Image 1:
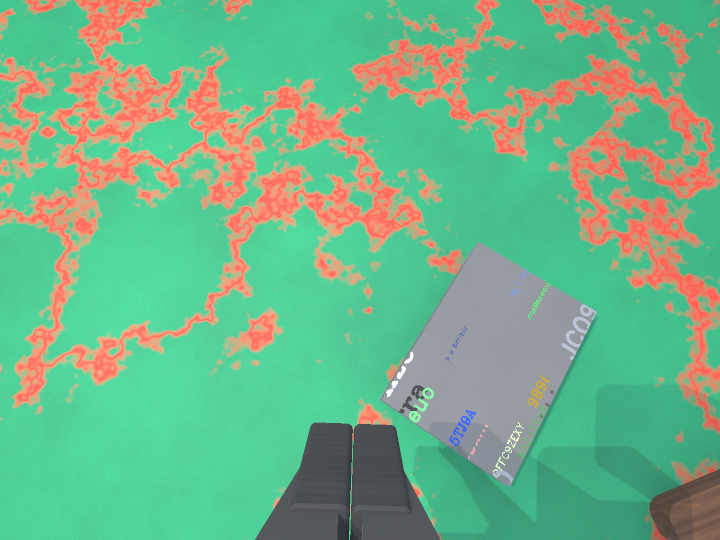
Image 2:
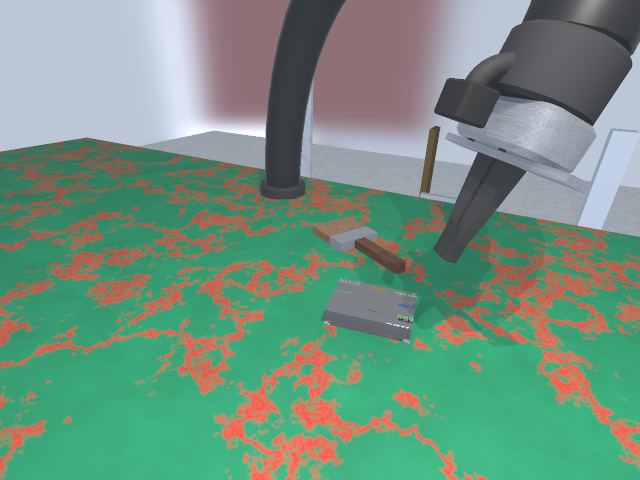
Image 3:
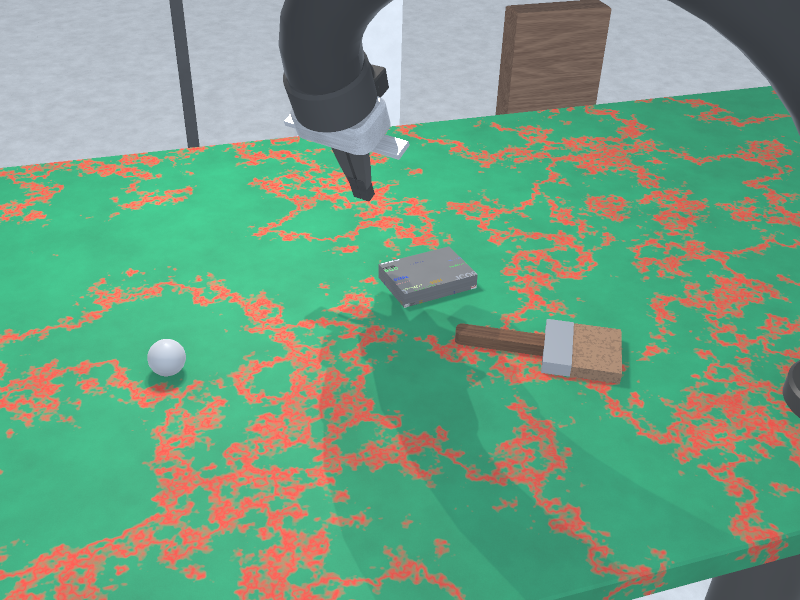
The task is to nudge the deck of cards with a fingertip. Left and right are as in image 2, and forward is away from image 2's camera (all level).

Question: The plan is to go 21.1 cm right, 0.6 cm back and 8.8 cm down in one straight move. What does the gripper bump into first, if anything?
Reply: The ball
